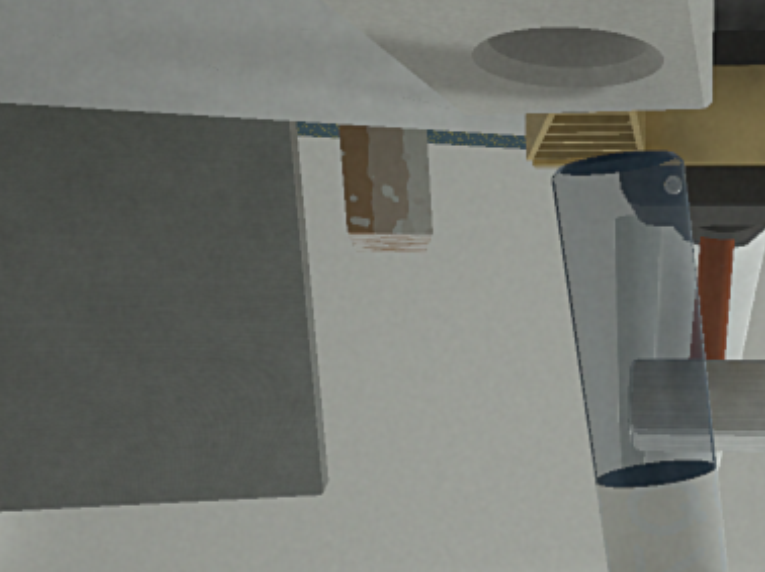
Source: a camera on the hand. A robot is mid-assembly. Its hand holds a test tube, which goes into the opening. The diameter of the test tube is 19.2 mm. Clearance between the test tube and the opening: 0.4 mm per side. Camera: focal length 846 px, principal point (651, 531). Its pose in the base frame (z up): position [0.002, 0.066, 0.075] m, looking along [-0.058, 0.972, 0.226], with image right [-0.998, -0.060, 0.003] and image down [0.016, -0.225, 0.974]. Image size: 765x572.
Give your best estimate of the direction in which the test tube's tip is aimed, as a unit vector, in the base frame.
[0.12, -0.03, -0.99]

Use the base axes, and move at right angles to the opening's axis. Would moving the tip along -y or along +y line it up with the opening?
-y

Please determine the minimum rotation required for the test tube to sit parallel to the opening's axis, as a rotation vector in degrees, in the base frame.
[2, 7, 0]

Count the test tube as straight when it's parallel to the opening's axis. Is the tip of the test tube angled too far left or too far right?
Too far left

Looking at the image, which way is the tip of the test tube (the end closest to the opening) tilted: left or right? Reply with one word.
left

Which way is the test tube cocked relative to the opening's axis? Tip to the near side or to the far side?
Near side

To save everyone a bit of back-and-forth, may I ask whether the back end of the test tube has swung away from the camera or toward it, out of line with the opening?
Away

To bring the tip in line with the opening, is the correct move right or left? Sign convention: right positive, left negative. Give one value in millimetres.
-6.2

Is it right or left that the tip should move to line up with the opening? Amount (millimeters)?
6.2 mm left

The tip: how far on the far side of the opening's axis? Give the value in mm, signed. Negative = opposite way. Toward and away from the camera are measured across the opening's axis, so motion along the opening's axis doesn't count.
12.2
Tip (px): (616, 163)
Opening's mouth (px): (568, 60)
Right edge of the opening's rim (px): (647, 62)
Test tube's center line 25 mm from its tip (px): (639, 340)
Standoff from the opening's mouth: 9.8 mm
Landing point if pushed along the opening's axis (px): (615, 88)
